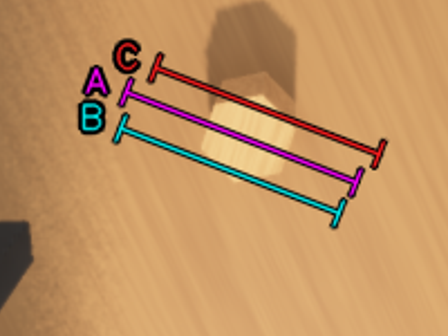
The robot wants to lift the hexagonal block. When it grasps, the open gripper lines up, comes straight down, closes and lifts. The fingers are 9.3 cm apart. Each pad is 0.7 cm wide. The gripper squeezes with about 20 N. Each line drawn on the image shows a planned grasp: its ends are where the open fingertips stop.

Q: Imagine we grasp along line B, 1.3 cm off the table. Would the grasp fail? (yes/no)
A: yes
